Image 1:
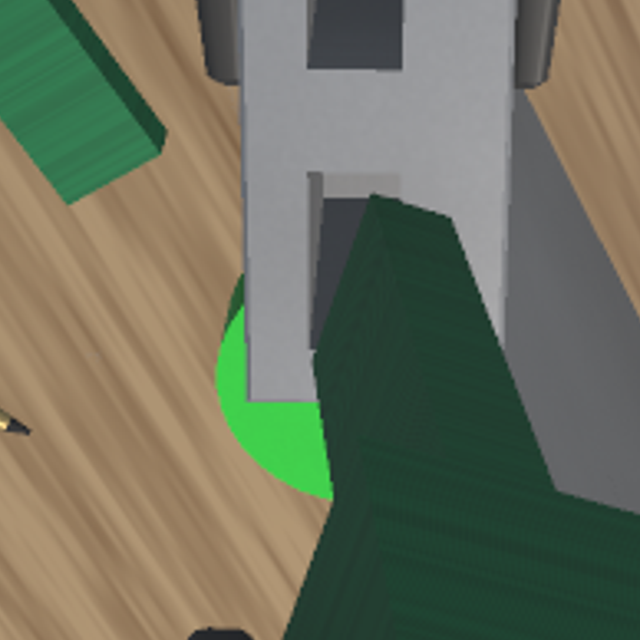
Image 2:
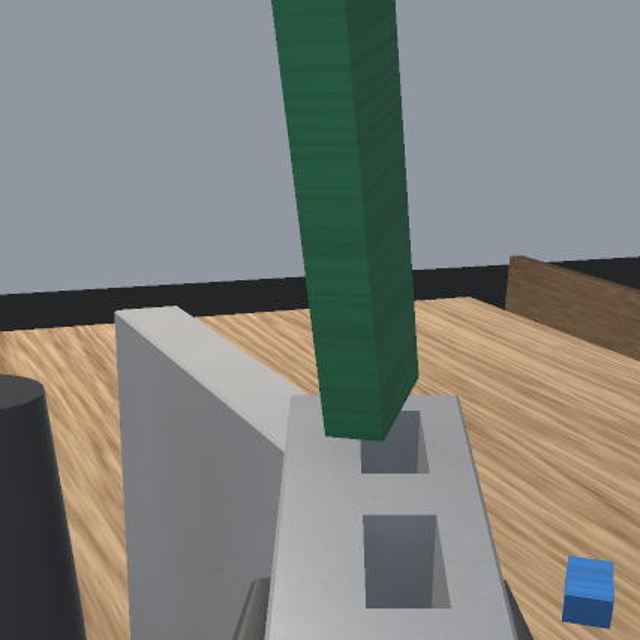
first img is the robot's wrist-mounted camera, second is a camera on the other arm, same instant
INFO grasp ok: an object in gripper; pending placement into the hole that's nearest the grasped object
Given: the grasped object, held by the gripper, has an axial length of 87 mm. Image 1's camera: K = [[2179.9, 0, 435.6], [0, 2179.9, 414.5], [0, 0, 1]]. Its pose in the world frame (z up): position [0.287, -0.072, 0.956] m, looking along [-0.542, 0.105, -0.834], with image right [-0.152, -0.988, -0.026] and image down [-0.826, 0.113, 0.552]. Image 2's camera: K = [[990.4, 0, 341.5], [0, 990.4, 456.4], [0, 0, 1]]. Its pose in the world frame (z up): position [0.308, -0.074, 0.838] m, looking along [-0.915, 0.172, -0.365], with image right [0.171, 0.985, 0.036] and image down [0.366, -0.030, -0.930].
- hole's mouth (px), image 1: [354, 263]
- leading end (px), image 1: [380, 289]
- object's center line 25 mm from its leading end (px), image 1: [410, 405]
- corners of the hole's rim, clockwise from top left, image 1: [307, 172], [401, 173], [399, 351], [309, 350]
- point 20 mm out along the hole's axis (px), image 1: [348, 364]
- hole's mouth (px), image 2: [392, 440]
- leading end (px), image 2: [374, 405]
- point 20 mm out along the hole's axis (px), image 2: [396, 279]
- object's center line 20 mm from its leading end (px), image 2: [359, 244]
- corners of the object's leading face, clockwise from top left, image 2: [365, 373], [418, 377], [383, 441], [325, 436]
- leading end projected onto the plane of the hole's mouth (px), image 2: [373, 438]
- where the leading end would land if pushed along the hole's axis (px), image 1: [381, 269]
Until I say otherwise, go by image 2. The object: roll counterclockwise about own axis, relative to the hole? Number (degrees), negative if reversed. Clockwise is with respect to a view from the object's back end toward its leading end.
-19
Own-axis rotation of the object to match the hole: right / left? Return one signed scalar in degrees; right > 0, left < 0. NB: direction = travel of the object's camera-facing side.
19
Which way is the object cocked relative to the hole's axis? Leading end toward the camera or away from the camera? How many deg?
away, 4°
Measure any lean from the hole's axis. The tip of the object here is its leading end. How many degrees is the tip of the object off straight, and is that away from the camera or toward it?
4°, away from the camera
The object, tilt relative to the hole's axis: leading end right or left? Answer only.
right
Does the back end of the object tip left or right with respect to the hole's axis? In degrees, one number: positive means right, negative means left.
-5
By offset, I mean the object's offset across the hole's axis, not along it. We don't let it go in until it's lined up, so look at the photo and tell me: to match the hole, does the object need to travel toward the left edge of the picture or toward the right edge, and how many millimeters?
Toward the right edge, 2 mm
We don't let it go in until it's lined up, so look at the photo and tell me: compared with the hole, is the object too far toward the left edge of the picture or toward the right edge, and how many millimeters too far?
Toward the left edge, 2 mm
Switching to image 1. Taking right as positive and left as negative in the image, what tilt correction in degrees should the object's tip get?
5°
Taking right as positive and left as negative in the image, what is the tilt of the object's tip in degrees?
-5°
